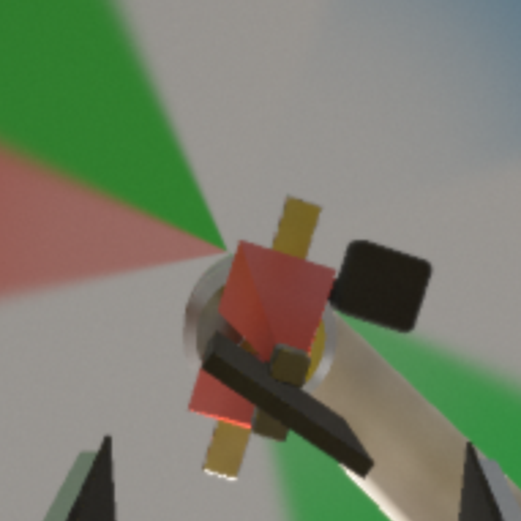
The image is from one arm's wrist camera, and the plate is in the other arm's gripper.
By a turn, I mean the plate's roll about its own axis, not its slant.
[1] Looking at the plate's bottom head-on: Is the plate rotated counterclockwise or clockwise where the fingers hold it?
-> Clockwise
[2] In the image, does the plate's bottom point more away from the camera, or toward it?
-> Toward
